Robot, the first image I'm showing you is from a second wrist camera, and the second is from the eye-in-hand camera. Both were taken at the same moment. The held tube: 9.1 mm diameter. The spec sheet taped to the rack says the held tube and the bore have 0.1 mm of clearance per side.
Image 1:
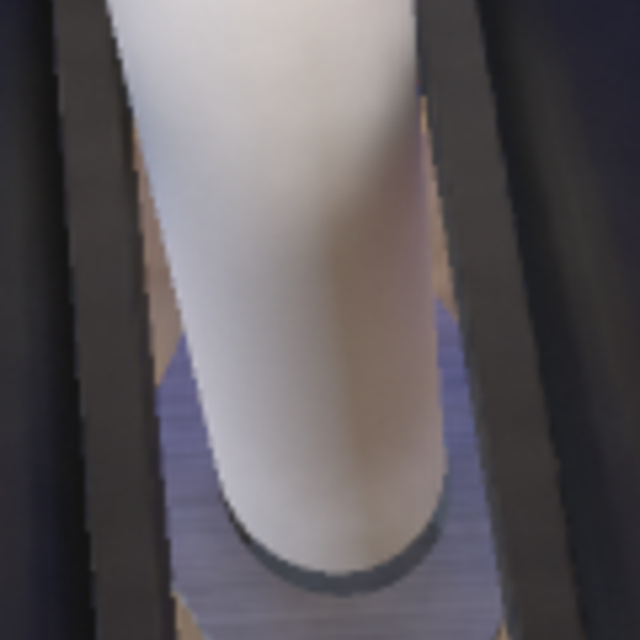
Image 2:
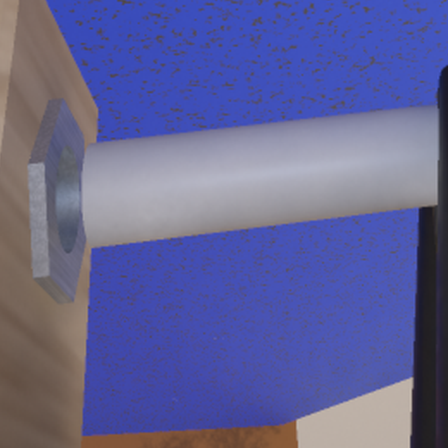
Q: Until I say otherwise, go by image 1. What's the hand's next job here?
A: It's lined up and straight, so slide it straight in.
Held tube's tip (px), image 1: [328, 449]
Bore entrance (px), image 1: [333, 471]
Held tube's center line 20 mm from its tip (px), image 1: [297, 243]
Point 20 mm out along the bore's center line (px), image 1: [303, 270]
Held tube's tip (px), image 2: [92, 194]
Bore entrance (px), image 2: [68, 198]
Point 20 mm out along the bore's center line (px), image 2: [283, 172]
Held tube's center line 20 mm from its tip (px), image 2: [306, 168]
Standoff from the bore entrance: 2.2 mm
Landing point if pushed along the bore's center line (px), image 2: [68, 197]
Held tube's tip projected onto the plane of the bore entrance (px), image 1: [331, 469]

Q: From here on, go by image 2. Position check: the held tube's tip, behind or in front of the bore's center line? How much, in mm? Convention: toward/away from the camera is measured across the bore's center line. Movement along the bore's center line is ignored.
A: 0.0 mm
